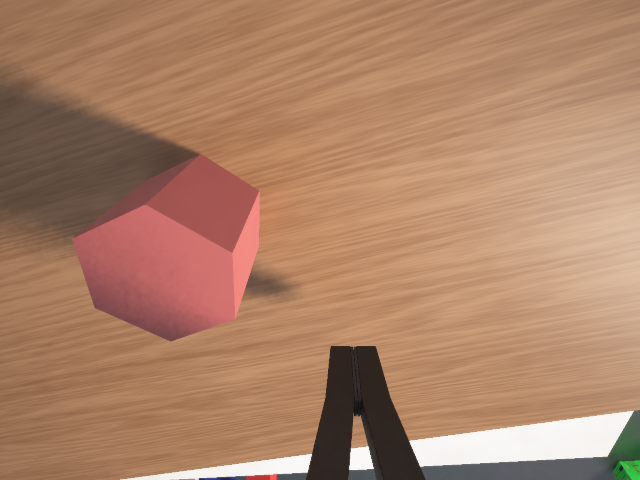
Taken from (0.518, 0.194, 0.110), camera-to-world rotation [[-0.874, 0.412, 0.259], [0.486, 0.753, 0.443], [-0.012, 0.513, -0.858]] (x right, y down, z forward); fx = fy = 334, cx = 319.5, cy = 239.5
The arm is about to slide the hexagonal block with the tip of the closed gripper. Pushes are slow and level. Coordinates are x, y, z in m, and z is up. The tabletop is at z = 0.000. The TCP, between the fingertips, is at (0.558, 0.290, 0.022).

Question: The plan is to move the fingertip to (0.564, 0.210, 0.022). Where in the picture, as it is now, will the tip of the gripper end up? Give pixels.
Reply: (210, 191)

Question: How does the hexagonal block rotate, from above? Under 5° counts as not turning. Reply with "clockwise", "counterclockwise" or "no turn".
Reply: counterclockwise
